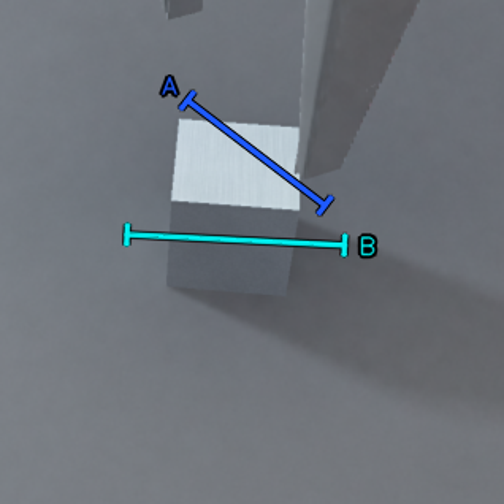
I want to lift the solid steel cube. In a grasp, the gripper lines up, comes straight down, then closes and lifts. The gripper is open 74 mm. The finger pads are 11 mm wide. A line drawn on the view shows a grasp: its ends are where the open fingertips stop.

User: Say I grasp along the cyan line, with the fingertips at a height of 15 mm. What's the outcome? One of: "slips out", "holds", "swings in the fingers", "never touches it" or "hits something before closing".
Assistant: holds
